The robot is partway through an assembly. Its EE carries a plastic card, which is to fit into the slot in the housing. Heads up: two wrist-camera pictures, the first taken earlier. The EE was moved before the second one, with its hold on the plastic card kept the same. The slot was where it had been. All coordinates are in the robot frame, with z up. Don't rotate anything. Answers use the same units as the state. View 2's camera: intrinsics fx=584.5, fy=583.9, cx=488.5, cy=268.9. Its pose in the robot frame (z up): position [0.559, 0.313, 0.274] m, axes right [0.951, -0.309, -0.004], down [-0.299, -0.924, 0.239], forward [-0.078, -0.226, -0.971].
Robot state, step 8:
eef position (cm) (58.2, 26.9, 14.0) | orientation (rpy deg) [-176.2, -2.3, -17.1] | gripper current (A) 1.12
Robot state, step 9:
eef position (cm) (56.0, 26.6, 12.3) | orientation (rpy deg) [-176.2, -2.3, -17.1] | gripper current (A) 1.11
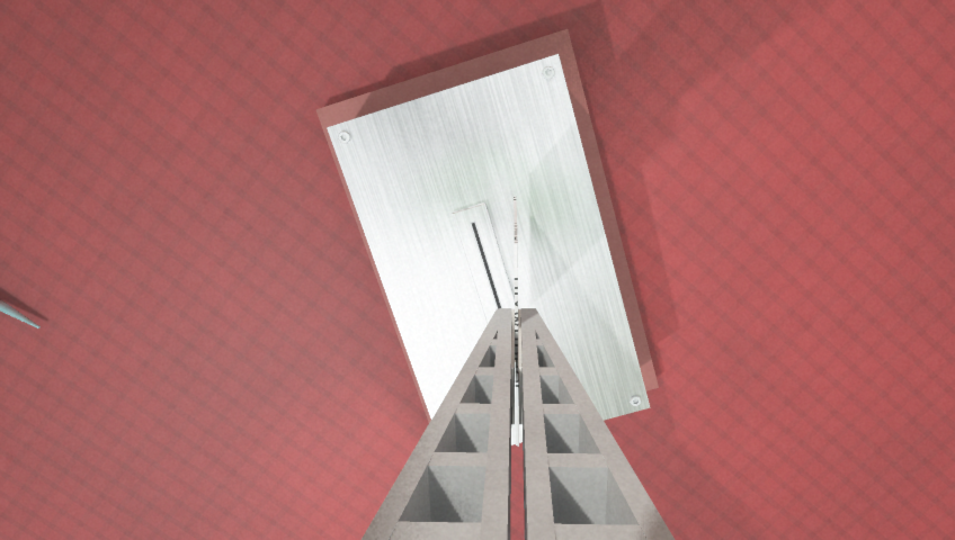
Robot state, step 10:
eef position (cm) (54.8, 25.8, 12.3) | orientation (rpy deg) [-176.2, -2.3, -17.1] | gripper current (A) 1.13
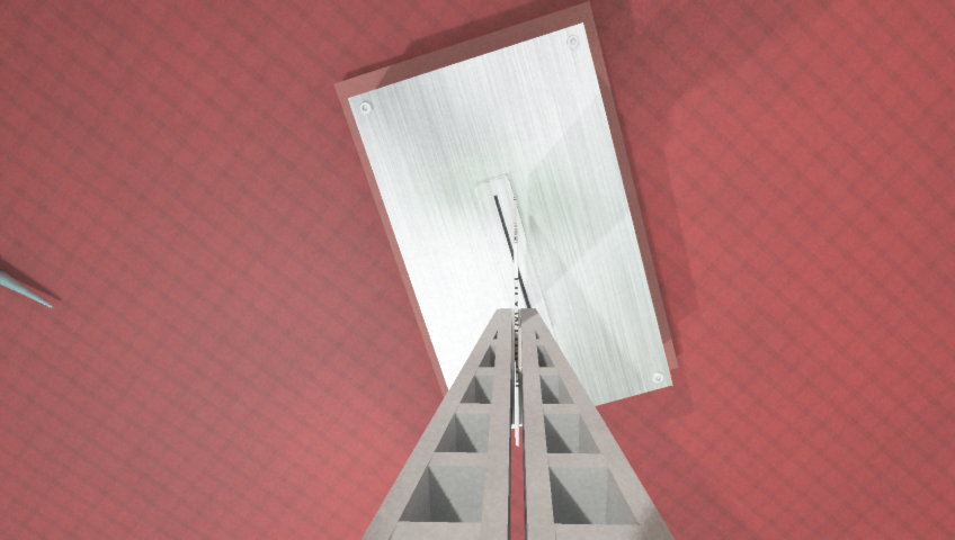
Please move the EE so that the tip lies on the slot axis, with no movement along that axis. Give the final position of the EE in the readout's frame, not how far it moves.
(54.8, 25.8, 12.3)
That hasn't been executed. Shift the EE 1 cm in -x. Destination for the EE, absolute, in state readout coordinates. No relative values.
(53.8, 25.8, 12.3)
